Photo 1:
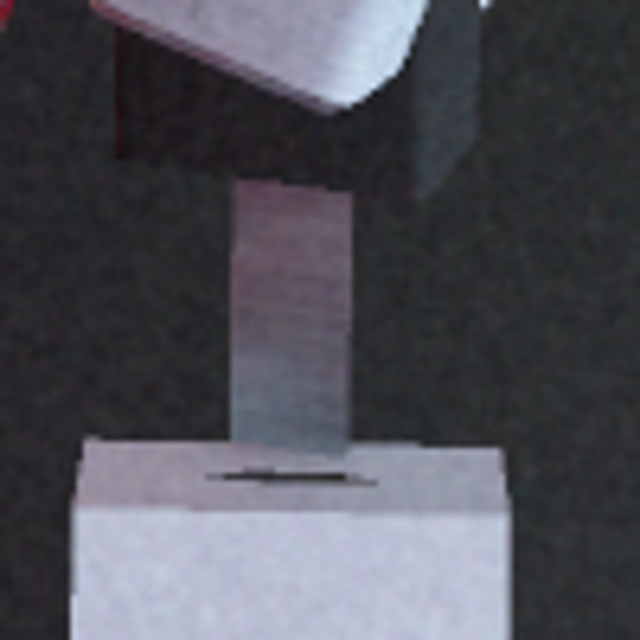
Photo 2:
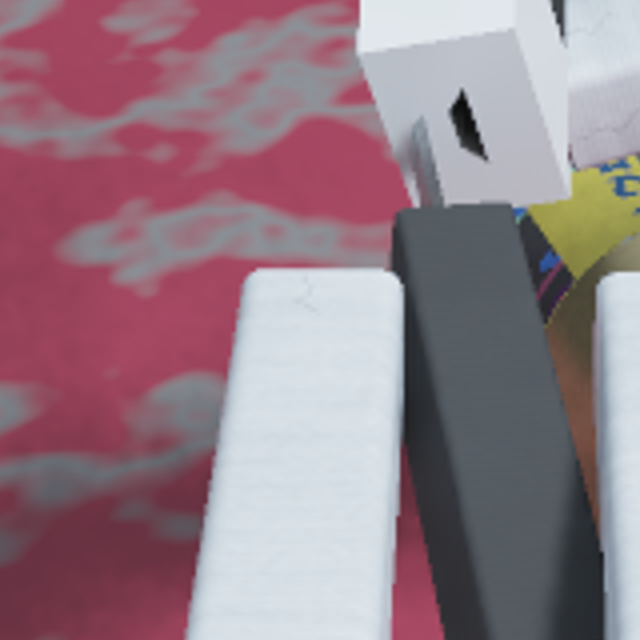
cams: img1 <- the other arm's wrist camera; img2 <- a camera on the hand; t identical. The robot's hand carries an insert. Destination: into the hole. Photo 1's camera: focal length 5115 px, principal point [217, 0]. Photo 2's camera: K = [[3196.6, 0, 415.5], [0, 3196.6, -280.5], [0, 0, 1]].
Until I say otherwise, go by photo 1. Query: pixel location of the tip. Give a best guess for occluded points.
[290, 446]
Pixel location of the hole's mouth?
[292, 477]
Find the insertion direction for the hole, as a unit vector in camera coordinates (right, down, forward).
[-0.02, 0.99, 0.16]
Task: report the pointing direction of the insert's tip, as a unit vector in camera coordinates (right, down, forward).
[-0.01, 0.94, 0.34]
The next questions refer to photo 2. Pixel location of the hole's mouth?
[465, 127]
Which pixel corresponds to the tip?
[416, 140]
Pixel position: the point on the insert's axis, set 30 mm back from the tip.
[500, 504]
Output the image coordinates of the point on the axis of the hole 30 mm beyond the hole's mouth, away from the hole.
[459, 512]
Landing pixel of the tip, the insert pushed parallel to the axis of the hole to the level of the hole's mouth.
[416, 136]
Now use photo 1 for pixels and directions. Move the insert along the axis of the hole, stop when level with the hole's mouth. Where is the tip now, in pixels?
[290, 455]
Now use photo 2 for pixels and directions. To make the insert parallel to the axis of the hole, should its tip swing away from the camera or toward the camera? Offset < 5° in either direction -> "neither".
neither
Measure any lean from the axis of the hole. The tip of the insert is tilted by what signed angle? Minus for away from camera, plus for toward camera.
-3°
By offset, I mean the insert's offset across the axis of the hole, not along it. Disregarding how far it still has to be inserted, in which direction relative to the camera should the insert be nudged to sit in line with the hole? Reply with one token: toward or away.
toward
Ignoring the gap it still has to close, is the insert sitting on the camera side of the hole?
No
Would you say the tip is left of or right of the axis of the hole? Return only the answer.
left
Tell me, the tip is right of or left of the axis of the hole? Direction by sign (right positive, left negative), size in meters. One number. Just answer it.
-0.0031
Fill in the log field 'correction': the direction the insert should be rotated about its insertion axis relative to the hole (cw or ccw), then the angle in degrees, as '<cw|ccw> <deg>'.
ccw 18
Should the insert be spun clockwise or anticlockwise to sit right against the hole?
anticlockwise
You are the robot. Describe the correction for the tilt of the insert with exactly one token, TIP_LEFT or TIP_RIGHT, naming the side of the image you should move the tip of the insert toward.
TIP_RIGHT
